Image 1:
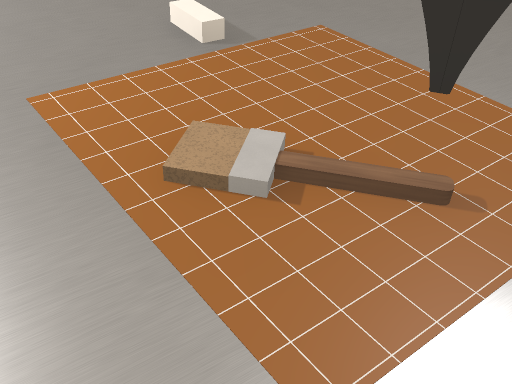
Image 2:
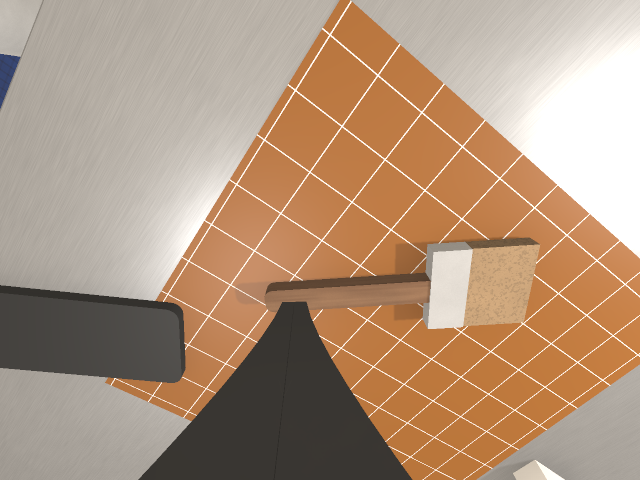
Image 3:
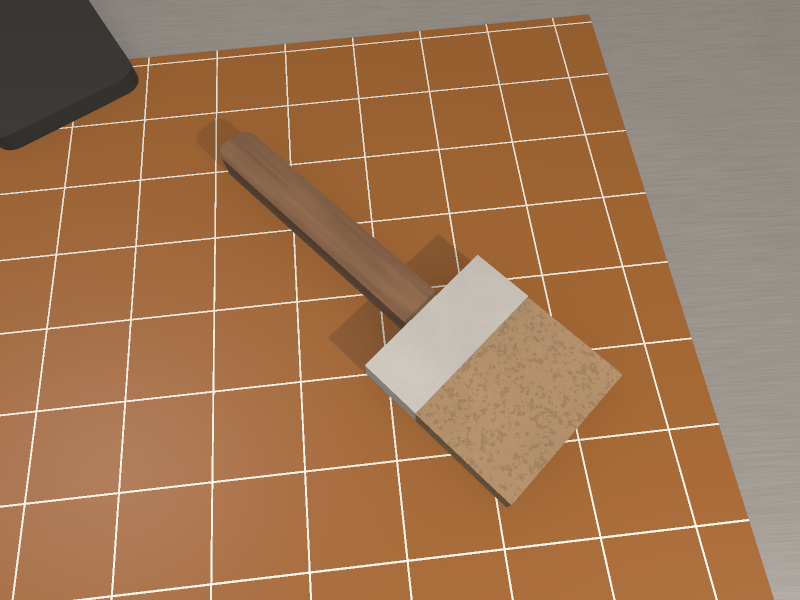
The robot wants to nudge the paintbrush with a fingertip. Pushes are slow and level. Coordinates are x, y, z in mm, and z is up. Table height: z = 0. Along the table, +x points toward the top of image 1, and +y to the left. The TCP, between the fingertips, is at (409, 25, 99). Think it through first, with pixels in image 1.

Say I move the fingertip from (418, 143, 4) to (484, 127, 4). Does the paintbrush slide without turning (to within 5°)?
Center of mass: (273, 163)
Path: (203, 218) to (232, 159)
Looking along the push, its line passes 30 mm left of the center of mass.
Pushing on the left turns it clockwise.
Answer: No
